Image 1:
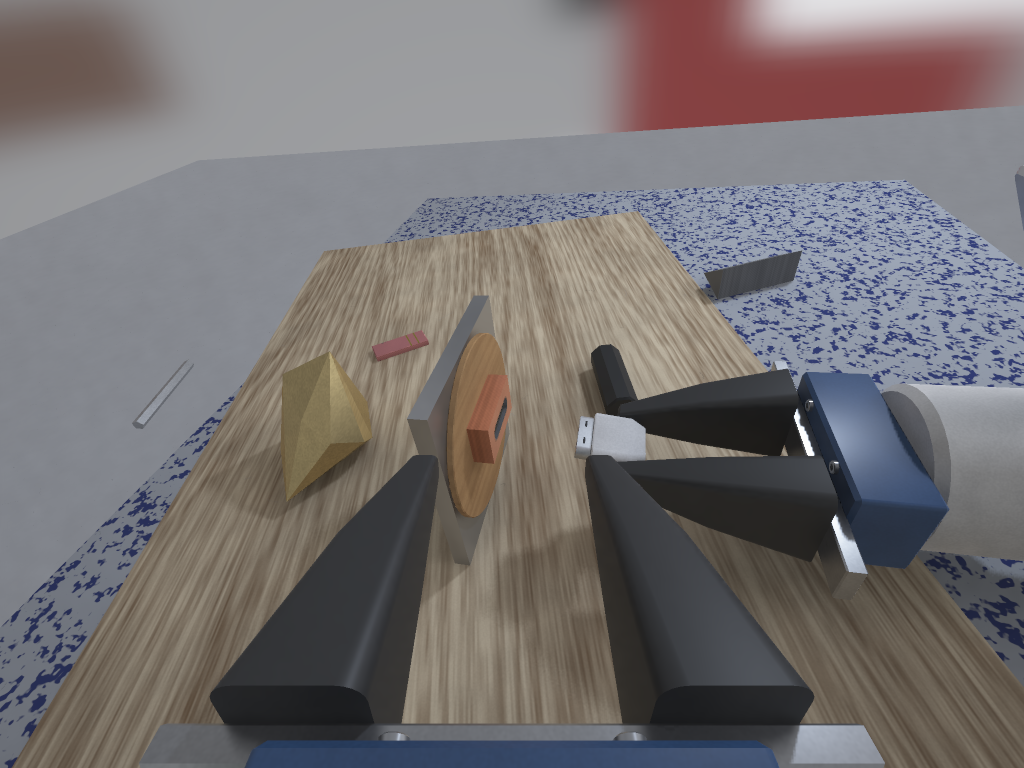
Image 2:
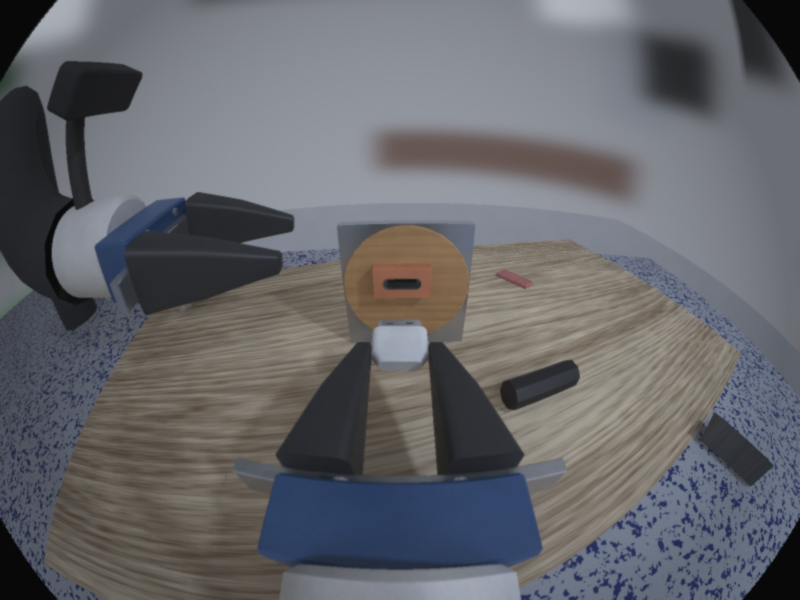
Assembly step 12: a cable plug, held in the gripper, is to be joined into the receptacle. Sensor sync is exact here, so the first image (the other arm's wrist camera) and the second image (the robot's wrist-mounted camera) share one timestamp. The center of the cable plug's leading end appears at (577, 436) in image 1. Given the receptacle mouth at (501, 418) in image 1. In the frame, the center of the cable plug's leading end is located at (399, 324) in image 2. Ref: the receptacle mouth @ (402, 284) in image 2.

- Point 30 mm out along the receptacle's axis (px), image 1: (566, 422)
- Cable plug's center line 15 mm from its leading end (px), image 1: (611, 441)
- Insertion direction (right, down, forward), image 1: [-0.97, -0.05, 0.23]
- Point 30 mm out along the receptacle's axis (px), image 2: (402, 309)
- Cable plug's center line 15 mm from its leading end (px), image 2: (399, 344)
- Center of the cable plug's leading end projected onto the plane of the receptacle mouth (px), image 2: (399, 292)
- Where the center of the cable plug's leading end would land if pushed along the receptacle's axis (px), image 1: (501, 430)
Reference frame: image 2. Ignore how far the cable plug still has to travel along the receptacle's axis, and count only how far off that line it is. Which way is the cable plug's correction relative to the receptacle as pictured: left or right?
Right
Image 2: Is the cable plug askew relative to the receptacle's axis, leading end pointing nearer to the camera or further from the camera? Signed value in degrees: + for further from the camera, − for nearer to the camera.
-8
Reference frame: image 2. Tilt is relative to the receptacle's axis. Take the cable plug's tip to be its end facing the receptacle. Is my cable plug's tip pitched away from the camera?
No.
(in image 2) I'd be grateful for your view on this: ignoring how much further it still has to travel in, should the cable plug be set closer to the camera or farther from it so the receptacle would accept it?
closer
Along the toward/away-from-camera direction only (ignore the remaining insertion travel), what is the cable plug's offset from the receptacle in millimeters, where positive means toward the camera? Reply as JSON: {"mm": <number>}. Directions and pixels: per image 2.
{"mm": -6.3}
